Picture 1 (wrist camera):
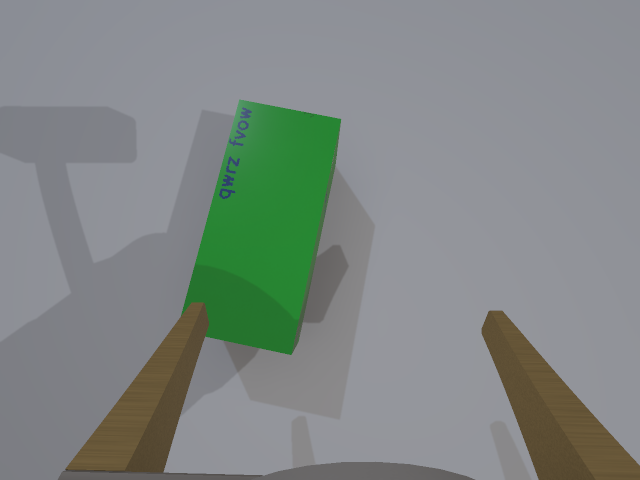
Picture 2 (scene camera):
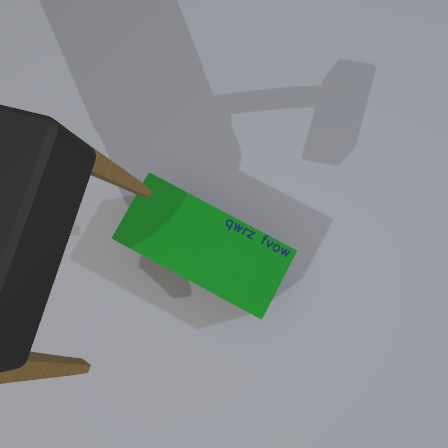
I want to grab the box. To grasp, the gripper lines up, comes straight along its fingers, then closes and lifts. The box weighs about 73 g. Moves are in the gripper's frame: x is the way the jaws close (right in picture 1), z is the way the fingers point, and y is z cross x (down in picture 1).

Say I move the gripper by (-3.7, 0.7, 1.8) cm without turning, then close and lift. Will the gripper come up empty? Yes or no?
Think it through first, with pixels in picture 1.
Open fingertips: (130, 290) and (372, 296)
Their height above the table: 6.1 cm
Way in: clear.
Between the pads: nothing. They close 0.1 cm short of it.
Answer: Yes

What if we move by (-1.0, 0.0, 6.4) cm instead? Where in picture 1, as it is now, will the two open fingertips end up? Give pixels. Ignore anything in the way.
(220, 219) and (417, 225)

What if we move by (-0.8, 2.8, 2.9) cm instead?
(216, 309) and (427, 314)
